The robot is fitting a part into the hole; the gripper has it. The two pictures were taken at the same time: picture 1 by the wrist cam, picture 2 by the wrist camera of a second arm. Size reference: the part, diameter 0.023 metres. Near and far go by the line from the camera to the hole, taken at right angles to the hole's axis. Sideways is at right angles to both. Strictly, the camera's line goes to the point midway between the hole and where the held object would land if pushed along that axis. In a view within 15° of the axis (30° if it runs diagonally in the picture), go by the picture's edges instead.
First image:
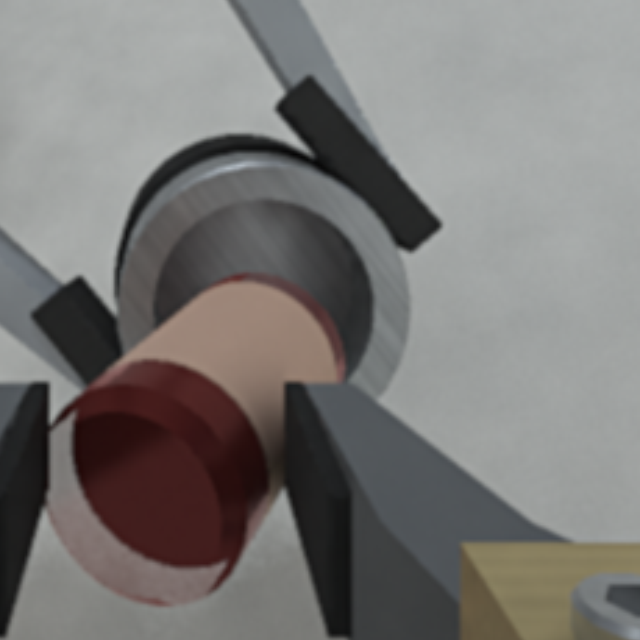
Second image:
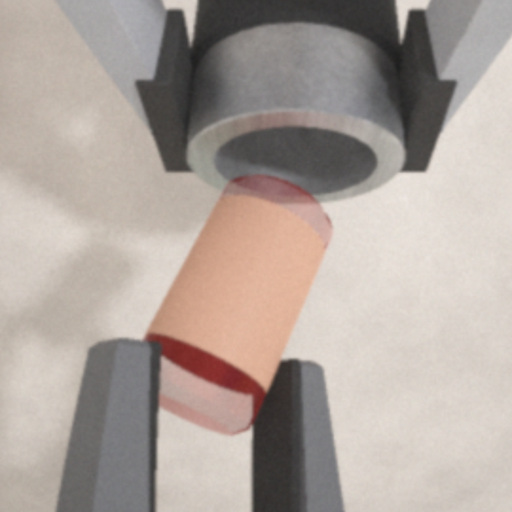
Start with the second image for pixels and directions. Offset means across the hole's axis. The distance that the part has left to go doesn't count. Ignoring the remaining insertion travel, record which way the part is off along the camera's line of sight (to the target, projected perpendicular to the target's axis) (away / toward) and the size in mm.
Away, 3 mm
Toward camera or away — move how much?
3 mm toward the camera.
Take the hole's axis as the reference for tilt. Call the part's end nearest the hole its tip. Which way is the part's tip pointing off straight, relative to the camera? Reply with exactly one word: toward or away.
away
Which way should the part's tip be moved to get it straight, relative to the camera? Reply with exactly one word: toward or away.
toward
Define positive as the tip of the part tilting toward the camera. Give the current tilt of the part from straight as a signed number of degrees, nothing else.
-11
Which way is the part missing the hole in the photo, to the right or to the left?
It's missing it to the left.
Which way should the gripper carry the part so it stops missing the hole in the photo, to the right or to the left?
It should carry it to the right.
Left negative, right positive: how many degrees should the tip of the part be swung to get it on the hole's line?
-21°
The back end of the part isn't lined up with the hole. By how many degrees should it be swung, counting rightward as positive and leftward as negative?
+21°
